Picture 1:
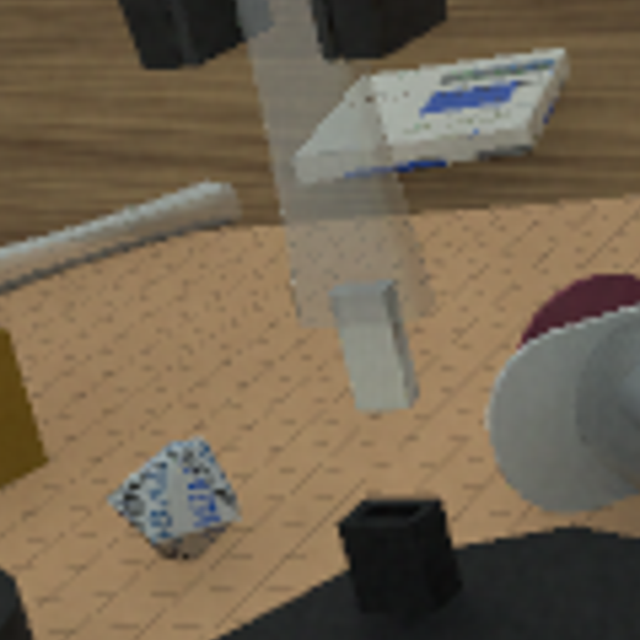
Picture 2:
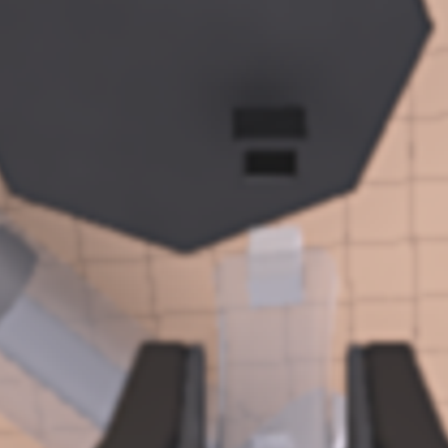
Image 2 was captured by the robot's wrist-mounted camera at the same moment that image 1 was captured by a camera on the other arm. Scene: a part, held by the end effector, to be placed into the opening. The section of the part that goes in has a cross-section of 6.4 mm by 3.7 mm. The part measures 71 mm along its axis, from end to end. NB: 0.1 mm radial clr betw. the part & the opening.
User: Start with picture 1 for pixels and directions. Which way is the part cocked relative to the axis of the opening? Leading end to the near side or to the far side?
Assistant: far side
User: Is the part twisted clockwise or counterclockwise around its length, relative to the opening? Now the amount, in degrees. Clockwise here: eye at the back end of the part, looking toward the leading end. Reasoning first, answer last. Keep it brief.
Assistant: Across its leading end, its midline runs from [361, 406] to [416, 402]
Matched to the opening, that would run from [363, 404] to [415, 404]
So it's rolled about 7° counterclockwise
Answer: 7 degrees counterclockwise
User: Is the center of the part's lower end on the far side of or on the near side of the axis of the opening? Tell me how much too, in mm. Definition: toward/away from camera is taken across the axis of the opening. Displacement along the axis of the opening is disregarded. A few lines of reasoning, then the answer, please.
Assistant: Picture 1: leading end at [389, 404], opening at [389, 510]
Picture 2: leading end at [275, 240], opening at [271, 164]
Let g be the gap along the axis, d the offset away from picture 1's camera, and s the offset to the right in picture 1
s ≈ 2.7 mm
In picture 1 it looks 11.6 mm out along the axis: 0.94 g + 0.35 d = 11.6
In picture 2 it looks 9.6 mm out along the axis: 0.43 g + 0.8 d + 0.43 s = 9.6
Solving: g = 10.5 mm, d = 4.9 mm
Answer: 4.9 mm to the far side
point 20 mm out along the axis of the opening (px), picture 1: [348, 342]
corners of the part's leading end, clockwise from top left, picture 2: [248, 229], [299, 224], [302, 250], [252, 255]
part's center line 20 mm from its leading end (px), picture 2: [275, 316]
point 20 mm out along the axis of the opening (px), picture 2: [275, 235]
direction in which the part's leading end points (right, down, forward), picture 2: [0.00, -0.43, 0.90]
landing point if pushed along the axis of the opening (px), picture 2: [273, 203]
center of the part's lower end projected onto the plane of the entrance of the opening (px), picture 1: [409, 489]
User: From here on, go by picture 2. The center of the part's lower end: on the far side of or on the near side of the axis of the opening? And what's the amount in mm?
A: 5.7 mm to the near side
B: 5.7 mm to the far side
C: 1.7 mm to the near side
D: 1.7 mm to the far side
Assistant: B
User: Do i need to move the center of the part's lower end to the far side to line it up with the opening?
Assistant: no
